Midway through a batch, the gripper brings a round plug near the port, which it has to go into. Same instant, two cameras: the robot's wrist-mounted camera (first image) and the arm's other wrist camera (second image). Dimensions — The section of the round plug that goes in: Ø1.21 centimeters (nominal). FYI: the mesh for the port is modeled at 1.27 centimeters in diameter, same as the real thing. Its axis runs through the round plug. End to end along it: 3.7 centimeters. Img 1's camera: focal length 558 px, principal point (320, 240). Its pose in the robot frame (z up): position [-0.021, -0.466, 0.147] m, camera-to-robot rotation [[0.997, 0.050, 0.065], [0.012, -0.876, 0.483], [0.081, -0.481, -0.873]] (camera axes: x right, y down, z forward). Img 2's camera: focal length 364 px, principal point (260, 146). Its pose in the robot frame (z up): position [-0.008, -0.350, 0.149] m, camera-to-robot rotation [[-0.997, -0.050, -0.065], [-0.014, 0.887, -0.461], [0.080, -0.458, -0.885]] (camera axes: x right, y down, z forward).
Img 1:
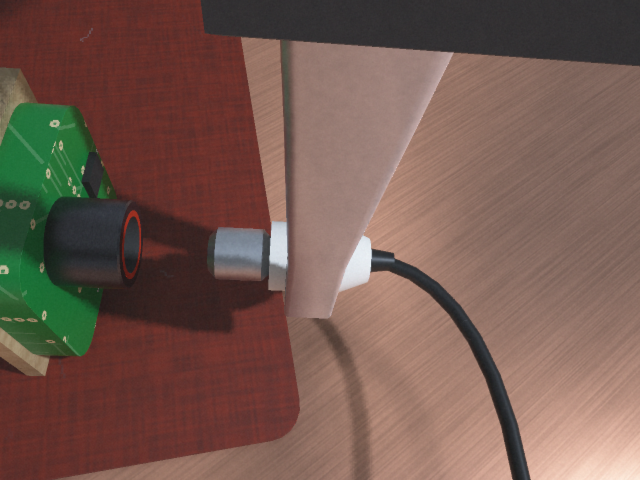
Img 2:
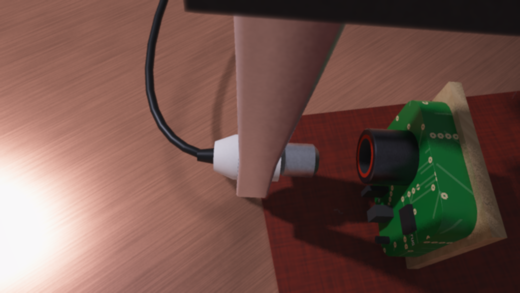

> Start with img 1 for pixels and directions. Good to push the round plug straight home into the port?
No. Move the round plug 1.0 mm toward the top of the picture and 4.0 mm nearer to the camera. Then push it straight in.
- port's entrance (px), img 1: (132, 244)
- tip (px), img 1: (209, 252)
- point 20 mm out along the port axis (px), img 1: (222, 249)
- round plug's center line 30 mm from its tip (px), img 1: (338, 258)
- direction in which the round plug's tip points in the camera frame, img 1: [-1.00, -0.05, -0.06]
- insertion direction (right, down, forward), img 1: [-1.00, -0.05, -0.06]
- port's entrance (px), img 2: (364, 155)
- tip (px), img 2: (316, 160)
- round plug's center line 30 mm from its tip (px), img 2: (233, 156)
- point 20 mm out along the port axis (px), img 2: (309, 153)
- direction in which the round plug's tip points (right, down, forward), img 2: [1.00, 0.05, 0.06]
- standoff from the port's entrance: 16.6 mm
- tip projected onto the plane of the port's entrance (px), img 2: (361, 163)
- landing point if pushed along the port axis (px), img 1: (136, 249)

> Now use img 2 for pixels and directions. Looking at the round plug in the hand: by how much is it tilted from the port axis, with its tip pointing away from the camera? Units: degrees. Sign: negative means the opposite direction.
0
